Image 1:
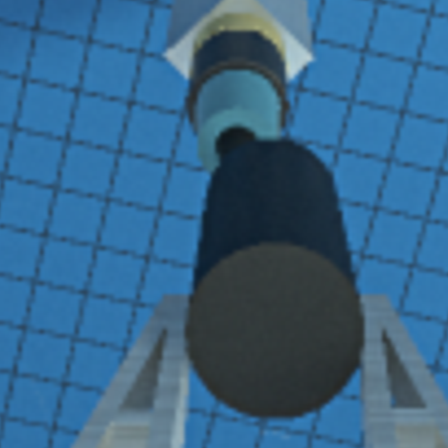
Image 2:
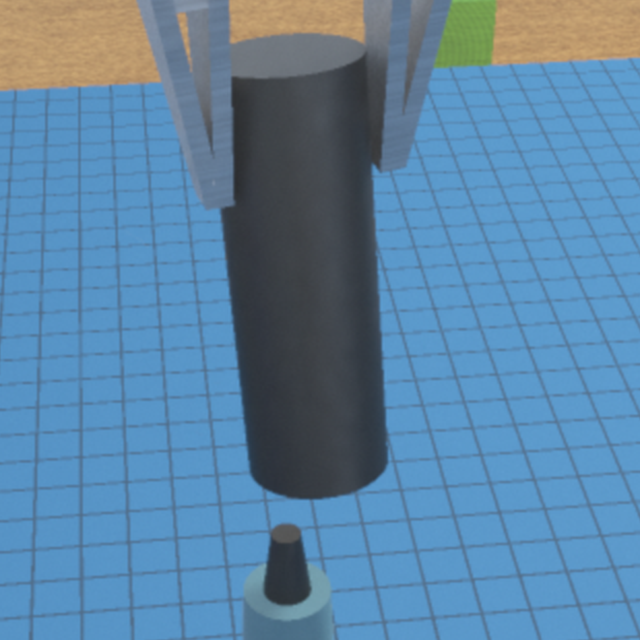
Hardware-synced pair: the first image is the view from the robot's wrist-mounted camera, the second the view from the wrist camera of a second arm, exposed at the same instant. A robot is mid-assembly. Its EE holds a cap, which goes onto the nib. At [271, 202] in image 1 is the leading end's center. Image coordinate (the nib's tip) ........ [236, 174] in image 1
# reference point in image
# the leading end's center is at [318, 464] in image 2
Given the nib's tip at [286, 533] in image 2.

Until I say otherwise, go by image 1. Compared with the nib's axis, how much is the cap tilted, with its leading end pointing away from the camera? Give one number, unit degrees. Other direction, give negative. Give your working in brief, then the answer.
If it were straight, the cap would be seen about 25° from end-on
It's seen about 14° from end-on
Its back end leans 25 - 14 = 11° towards the camera, so its leading end points away from the camera
Final answer: 11
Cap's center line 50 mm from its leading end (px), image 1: [274, 315]
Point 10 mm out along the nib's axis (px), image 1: [236, 202]
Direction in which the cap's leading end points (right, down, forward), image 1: [0.00, -0.05, 1.00]
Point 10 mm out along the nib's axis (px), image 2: [284, 478]
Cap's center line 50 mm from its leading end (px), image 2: [288, 101]
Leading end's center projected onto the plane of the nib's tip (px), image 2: [318, 523]
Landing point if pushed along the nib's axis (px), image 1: [270, 172]

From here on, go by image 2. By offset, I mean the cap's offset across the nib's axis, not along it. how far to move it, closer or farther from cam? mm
closer, 2.0 mm

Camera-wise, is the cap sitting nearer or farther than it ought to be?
farther

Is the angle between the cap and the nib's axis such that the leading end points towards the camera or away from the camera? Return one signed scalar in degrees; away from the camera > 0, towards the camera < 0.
-10

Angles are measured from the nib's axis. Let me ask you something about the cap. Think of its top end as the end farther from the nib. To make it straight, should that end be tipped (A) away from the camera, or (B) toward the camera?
B
